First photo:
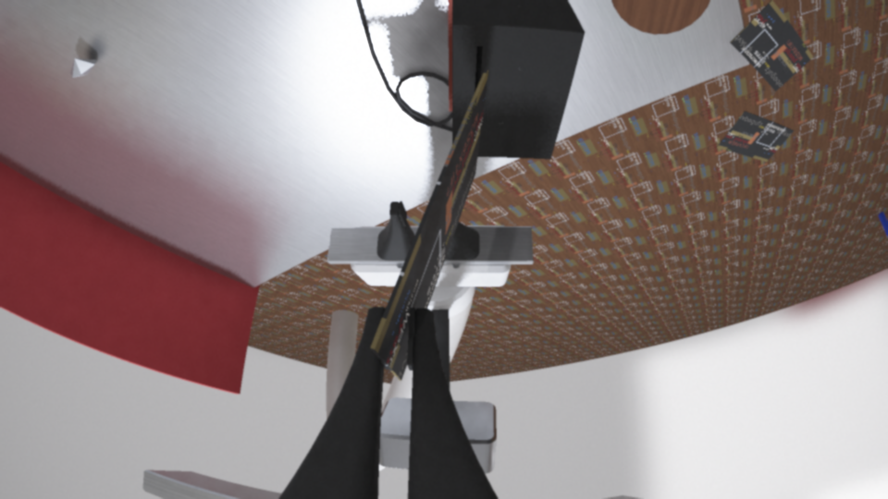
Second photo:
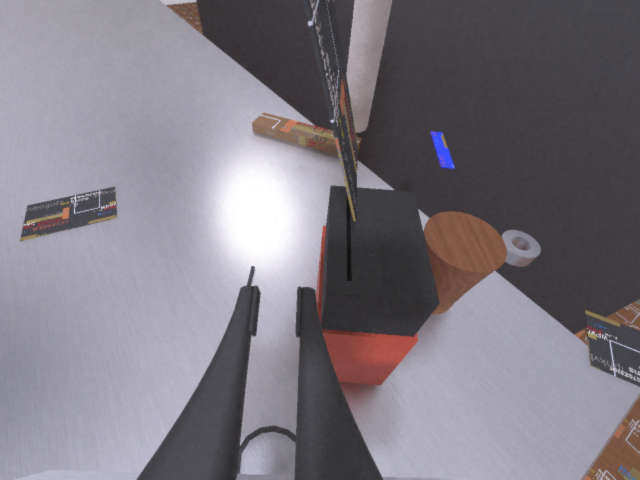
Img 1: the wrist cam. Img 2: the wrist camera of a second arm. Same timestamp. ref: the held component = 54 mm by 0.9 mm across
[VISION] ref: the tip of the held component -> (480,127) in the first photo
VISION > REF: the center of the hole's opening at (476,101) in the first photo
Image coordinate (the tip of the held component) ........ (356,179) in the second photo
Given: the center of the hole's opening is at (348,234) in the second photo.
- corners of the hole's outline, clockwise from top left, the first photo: (476,46), (482,46), (476,146), (471,146)
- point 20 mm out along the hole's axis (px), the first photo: (478,134)
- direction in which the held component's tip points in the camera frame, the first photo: [0.31, -0.86, 0.41]
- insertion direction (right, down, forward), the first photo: [0.02, -0.87, 0.49]
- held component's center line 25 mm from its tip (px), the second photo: (347,130)
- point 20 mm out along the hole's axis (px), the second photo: (354,204)
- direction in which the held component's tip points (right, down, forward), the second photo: [0.26, 0.59, 0.76]
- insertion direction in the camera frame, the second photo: [-0.04, 0.64, 0.77]
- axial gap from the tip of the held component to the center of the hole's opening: 26.5 mm
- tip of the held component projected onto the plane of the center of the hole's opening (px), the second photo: (348,220)
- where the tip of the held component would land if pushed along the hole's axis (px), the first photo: (477,83)
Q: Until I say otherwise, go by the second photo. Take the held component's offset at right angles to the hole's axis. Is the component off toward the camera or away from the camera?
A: away from the camera
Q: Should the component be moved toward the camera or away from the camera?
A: toward the camera
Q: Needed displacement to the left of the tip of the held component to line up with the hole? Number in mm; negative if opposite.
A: -1.7
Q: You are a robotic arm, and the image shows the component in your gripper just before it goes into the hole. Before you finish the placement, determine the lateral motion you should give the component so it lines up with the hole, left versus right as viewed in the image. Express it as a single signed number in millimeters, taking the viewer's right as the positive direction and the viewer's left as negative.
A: +1.7 mm
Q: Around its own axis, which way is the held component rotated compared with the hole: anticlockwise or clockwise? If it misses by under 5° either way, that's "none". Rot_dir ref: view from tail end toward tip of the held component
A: none
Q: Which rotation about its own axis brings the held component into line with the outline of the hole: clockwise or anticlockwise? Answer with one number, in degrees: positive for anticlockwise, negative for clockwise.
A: 2
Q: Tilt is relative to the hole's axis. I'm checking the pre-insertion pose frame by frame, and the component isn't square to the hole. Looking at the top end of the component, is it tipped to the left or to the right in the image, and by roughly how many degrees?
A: To the left, about 16°
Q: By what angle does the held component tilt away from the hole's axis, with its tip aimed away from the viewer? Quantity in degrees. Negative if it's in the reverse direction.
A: 6
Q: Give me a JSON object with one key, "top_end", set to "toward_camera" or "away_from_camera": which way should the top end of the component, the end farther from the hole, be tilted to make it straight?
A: {"top_end": "away_from_camera"}
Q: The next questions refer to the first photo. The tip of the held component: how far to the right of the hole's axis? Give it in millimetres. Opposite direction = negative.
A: 0.7
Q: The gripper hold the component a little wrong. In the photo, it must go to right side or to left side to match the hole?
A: Left side
